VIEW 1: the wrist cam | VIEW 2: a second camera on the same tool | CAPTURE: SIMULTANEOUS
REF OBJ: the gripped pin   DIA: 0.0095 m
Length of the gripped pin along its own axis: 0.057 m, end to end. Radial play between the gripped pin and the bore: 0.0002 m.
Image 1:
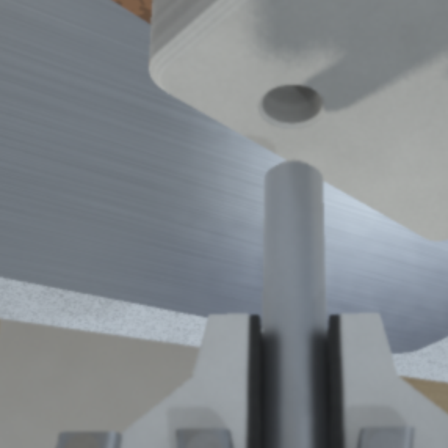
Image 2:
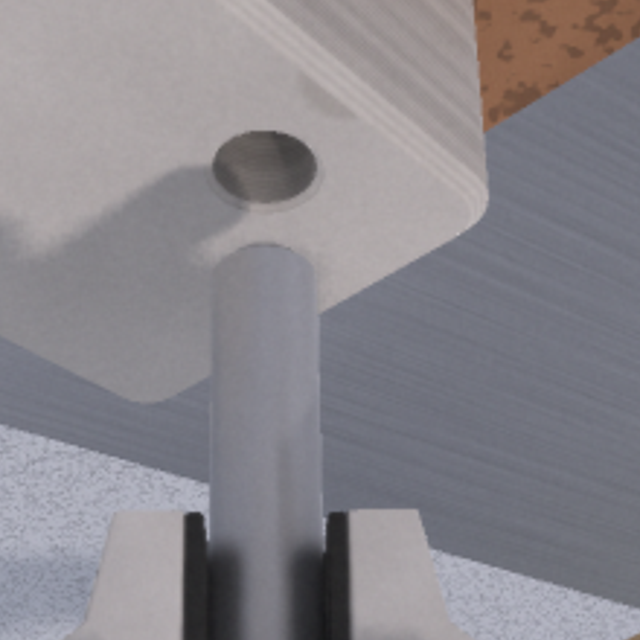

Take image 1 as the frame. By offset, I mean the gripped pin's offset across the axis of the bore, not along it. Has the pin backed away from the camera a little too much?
Yes
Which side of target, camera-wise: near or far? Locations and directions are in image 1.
Far.
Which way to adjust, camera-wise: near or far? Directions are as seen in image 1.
Near.
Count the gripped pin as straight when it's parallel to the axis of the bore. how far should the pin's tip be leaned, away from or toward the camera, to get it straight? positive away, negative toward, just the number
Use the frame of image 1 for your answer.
-3°
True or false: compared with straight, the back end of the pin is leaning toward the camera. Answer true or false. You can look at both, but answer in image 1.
true
